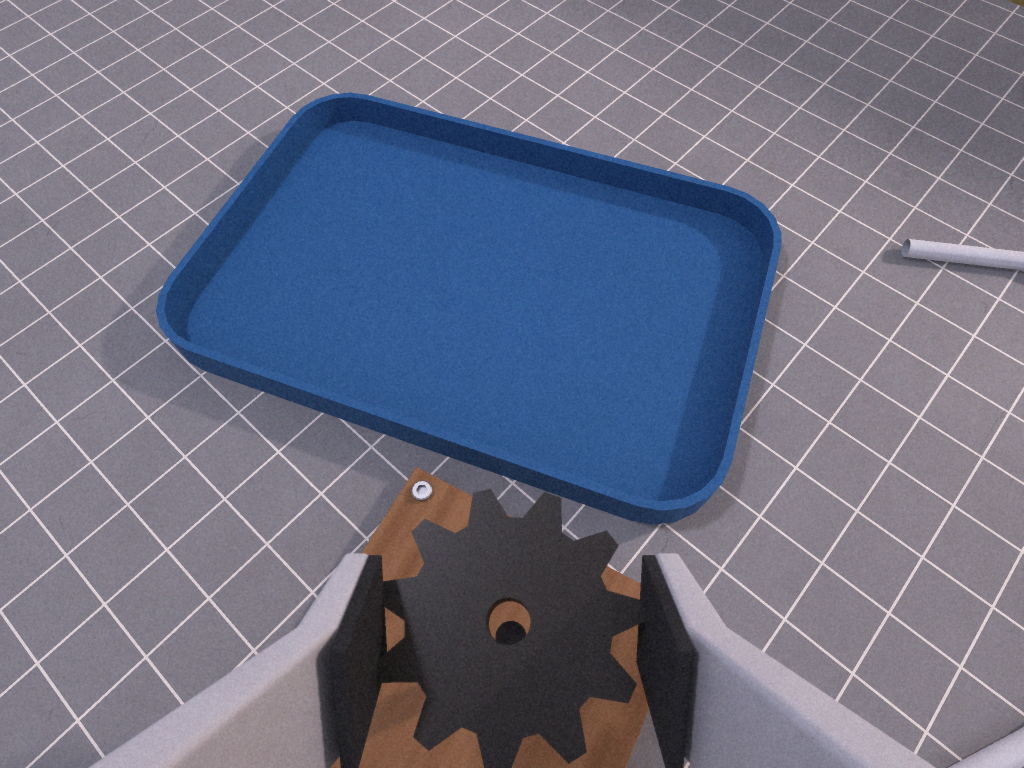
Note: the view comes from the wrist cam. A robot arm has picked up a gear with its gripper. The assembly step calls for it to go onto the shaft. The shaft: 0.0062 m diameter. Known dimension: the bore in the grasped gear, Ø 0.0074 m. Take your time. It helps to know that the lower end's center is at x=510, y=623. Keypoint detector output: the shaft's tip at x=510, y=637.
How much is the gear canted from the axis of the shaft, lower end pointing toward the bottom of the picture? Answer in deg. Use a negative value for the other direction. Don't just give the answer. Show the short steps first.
Lower end at x=510, y=623
10 mm back along its center line: x=507, y=619
If it were straight, that would be at x=509, y=614
The difference has a component of 5.7 px toward the bottom of the picture
At about 6.55 px/mm, that's 5.7 / 6.55 = 0.9 mm
Its top leans asin(0.9 / 10) = 5° that way, so its lower end points toward the top of the picture
Answer: -5
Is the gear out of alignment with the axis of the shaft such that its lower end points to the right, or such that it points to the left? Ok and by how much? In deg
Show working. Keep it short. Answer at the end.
Lower end at x=510, y=623
10 mm back along its center line: x=507, y=619
If it were straight, that would be at x=509, y=614
The difference has a component of 2.3 px to the left
At about 6.24 px/mm, that's 2.3 / 6.24 = 0.4 mm
Its top leans asin(0.4 / 10) = 2° that way, so its lower end points to the right
Answer: 2° right
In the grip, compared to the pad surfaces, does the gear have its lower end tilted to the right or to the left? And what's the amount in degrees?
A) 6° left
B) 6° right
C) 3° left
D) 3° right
D
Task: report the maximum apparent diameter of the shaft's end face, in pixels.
33
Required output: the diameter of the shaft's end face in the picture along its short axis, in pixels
31
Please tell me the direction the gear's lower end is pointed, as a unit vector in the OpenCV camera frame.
[0.05, 0.40, 0.92]
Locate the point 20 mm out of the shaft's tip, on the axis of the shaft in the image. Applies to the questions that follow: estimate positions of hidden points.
x=509, y=621
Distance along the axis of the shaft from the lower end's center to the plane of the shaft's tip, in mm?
Unclear from nearly end-on: probably 6 to 21 mm. A side view would help.
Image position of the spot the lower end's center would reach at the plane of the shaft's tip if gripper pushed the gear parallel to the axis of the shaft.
x=511, y=637
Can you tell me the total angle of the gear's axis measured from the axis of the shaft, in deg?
5
